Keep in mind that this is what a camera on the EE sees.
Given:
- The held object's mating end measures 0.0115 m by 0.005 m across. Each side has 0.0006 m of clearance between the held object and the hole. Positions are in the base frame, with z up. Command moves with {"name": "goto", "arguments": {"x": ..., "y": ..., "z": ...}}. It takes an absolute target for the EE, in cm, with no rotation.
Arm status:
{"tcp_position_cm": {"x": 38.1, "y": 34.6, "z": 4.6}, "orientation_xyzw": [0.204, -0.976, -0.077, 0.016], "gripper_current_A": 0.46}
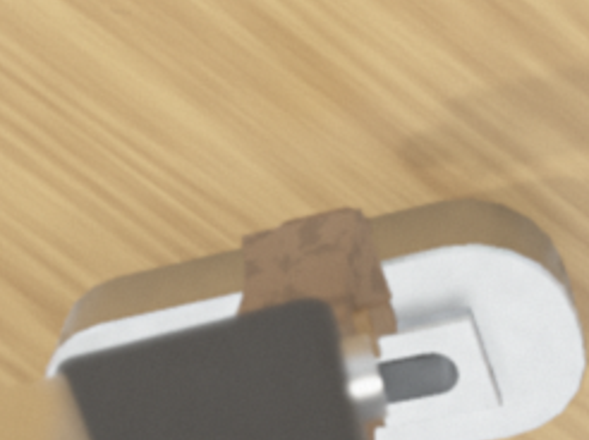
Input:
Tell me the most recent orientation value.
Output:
[0.204, -0.976, -0.077, 0.016]
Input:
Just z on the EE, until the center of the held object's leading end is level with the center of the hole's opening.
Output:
{"name": "goto", "arguments": {"x": 38.1, "y": 34.6, "z": 4.6}}
